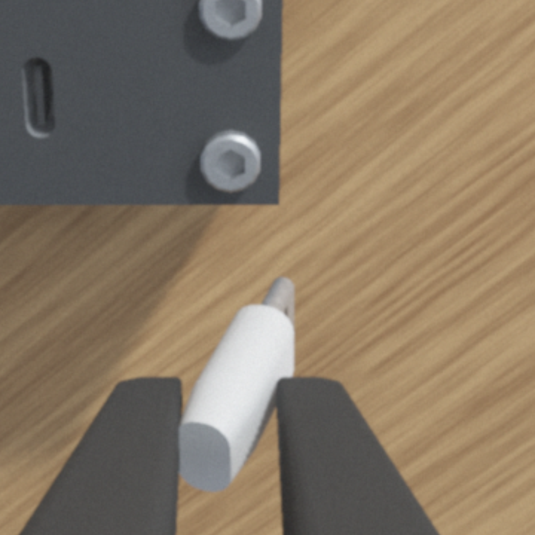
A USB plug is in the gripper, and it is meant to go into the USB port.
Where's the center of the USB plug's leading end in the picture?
(284, 307)
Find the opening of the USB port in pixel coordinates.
(38, 98)
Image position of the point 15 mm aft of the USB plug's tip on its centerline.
(241, 387)
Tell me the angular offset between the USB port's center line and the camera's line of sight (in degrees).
19°
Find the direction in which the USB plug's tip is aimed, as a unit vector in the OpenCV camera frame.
[0.32, -0.56, 0.77]
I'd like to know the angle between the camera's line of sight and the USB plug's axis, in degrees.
38°
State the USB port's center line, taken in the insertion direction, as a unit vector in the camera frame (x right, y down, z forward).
[0.00, -0.44, 0.90]
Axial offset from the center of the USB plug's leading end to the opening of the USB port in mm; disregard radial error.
8.0 mm
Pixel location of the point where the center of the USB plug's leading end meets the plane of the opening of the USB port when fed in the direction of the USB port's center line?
(281, 277)
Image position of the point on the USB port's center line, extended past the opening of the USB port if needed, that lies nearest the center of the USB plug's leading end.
(29, 121)
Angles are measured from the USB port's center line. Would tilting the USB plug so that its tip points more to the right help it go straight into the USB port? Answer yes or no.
no
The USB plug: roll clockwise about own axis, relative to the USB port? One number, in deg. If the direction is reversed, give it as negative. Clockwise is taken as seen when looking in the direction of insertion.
0
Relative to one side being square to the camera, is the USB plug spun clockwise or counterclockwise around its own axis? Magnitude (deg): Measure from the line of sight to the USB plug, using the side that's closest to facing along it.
Counterclockwise, 23°
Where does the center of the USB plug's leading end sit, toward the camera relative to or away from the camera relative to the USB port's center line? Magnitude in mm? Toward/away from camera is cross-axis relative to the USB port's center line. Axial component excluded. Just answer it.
Away, 17.9 mm
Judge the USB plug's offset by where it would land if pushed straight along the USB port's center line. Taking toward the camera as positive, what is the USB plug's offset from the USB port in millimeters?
-17.9 mm
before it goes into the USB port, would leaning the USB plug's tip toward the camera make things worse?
yes
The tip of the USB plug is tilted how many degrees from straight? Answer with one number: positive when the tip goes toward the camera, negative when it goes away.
+12°
